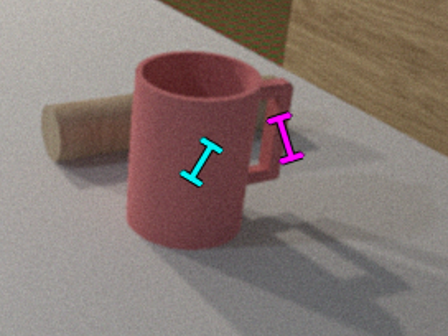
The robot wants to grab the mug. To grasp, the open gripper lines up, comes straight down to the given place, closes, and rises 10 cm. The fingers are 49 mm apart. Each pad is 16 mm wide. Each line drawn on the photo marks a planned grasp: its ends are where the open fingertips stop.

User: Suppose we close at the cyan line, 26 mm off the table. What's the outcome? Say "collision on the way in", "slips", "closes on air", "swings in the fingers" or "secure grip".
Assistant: secure grip
